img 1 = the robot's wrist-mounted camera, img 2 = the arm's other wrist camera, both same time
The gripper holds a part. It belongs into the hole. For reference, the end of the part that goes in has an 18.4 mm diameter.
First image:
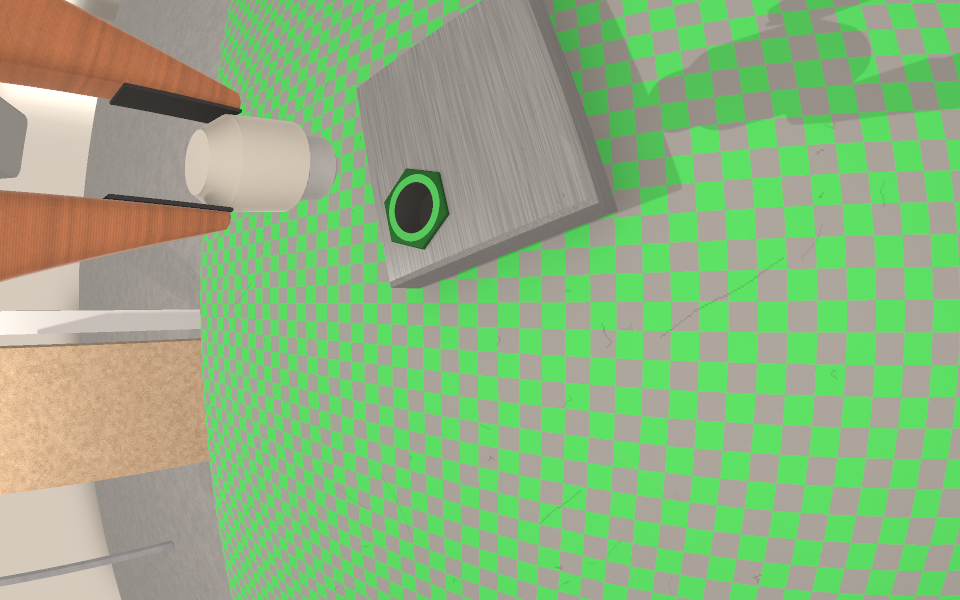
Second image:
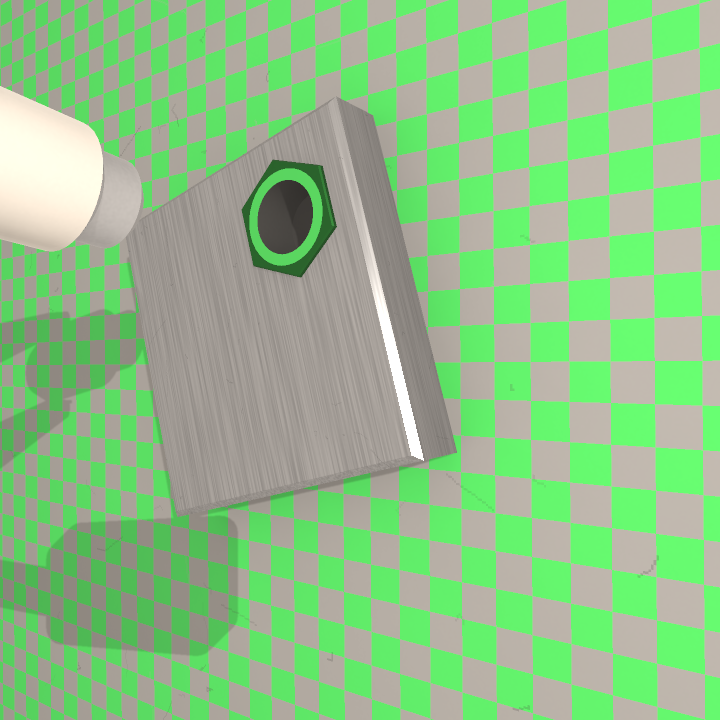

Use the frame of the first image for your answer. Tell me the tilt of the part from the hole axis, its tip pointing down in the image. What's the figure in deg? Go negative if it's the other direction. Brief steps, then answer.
Tip at (324, 169)
30 mm back along its center line: (233, 163)
If it were straight, that would be at (235, 150)
The difference has a component of 12.9 px down in the image
At about 3.88 px/mm, that's 12.9 / 3.88 = 3.3 mm
Its rear end leans asin(3.3 / 30) = 6° that way, so its tip points up in the image
Final answer: -6
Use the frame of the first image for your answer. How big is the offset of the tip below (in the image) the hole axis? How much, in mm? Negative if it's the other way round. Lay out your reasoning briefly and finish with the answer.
Tip at (324, 169), hole at (413, 207)
Gap along the axis ≈ 44.5 mm
Pushed straight in, it lands at (423, 192)
Its miss has a component of 17.1 px up in the image
Scale that way ≈ 2.78 px/mm
Offset = 17.1 / 2.78 = 6.2 mm
Final answer: -6.2
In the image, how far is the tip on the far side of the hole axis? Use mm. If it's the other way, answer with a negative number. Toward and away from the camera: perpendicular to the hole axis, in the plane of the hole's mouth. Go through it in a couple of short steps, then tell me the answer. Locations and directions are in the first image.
The first image: tip at (324, 169), hole at (413, 207)
The second image: tip at (123, 207), hole at (284, 217)
Let g be the gap along the axis, d the offset away from the first image's camera, and s the offset downward in the first image
s ≈ -6.2 mm
In the first image it looks 28.2 mm out along the axis: 0.69 g + 0.72 d + 0.02 s = 28.2
In the second image it looks 32.5 mm out along the axis: 0.68 g - 0.74 d + 0.01 s = 32.5
Solving: g = 44.4 mm, d = -3.2 mm
Final answer: -3.2
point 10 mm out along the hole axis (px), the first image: (393, 203)
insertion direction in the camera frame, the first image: [0.58, 0.00, 0.82]
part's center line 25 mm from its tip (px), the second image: (4, 166)
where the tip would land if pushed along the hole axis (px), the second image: (270, 238)
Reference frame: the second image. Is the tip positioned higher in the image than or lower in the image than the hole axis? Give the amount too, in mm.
lower, 6.1 mm
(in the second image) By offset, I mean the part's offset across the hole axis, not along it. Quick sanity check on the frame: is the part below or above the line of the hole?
Below
